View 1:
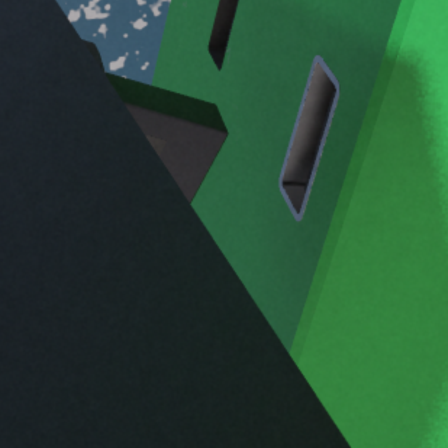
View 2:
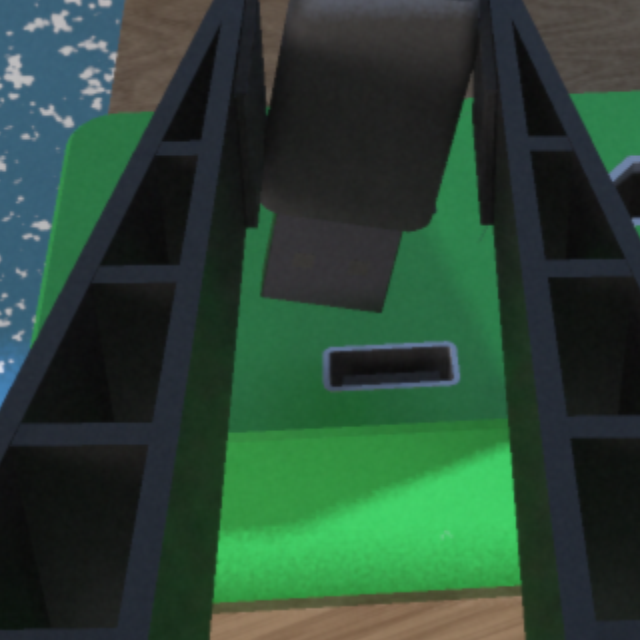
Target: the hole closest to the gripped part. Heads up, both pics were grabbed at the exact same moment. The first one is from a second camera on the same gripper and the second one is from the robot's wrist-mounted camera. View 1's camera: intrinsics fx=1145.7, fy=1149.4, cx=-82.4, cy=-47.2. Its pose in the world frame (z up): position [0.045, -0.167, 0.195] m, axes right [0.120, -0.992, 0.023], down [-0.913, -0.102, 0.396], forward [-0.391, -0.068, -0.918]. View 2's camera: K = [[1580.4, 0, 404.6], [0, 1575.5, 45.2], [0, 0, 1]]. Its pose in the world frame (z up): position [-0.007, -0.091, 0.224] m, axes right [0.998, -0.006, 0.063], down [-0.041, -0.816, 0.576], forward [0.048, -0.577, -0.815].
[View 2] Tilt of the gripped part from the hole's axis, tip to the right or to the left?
left
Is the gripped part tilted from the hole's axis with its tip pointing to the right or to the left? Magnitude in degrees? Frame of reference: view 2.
left, 11.6°
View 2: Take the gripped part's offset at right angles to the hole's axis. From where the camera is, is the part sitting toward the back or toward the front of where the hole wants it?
back
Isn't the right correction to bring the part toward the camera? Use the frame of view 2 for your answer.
Yes
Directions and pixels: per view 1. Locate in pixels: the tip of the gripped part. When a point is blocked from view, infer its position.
[195, 172]
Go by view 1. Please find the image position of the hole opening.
[308, 138]
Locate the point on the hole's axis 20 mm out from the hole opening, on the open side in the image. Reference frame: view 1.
[71, 116]
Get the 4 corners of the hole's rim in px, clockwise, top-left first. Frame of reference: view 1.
[317, 60], [337, 89], [299, 216], [281, 183]
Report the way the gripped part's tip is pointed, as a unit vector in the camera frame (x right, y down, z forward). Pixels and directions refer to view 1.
[0.95, 0.28, 0.15]
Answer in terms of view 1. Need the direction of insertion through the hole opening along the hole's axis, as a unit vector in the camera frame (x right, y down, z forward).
[0.99, 0.10, 0.07]
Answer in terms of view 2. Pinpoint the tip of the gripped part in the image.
[321, 291]
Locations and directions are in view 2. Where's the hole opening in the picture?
[390, 366]
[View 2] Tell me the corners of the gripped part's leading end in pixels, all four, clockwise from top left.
[262, 267], [381, 283], [381, 315], [259, 298]
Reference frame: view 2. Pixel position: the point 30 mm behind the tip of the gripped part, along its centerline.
[378, 44]
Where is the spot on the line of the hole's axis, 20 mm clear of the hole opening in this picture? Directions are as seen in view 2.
[388, 214]
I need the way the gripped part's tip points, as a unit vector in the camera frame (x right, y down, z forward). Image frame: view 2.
[-0.20, 0.81, 0.56]
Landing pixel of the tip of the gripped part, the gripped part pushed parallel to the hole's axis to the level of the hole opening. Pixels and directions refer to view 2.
[324, 343]
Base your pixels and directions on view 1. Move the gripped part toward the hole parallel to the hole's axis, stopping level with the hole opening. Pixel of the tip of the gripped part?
[276, 179]
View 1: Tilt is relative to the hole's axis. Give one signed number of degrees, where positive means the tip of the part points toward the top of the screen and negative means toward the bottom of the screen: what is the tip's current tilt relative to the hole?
-9.9
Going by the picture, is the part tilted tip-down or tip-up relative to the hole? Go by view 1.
tip-down
